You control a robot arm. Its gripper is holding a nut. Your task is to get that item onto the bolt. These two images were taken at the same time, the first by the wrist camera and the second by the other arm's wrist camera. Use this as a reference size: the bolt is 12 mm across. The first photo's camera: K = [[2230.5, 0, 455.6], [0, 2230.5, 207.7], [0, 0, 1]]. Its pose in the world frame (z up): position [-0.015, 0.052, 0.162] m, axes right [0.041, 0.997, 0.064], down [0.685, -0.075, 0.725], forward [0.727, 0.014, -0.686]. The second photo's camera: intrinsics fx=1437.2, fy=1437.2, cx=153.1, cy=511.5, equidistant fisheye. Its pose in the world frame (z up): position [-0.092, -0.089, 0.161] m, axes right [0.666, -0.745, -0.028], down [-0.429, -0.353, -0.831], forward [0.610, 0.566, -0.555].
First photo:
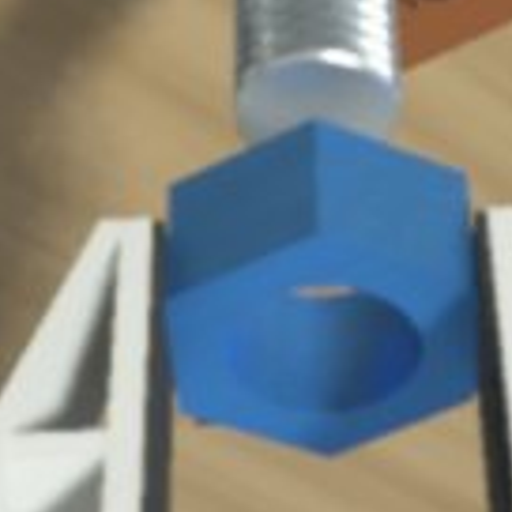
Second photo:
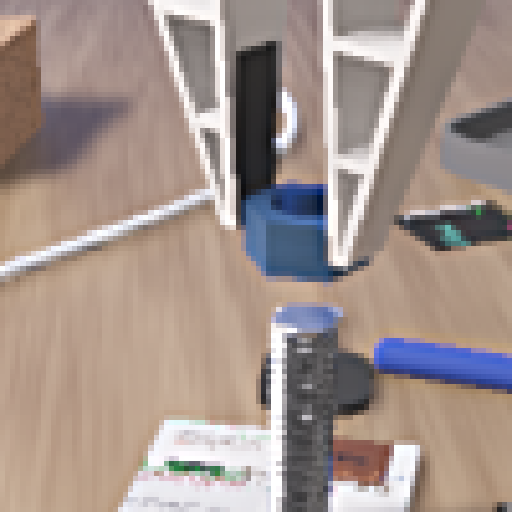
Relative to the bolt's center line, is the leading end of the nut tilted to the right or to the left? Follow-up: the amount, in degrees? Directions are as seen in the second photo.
0°
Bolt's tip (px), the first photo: [317, 116]
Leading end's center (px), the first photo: [321, 233]
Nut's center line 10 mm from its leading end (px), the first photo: [324, 349]
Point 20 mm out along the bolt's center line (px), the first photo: [324, 334]
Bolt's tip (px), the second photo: [305, 316]
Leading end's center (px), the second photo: [307, 258]
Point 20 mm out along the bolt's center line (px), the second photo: [308, 211]
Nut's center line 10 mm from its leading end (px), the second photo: [308, 205]
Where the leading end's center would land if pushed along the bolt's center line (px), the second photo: [305, 316]
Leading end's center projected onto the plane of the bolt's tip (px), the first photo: [317, 116]
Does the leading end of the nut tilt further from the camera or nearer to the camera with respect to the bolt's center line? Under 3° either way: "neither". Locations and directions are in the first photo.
neither
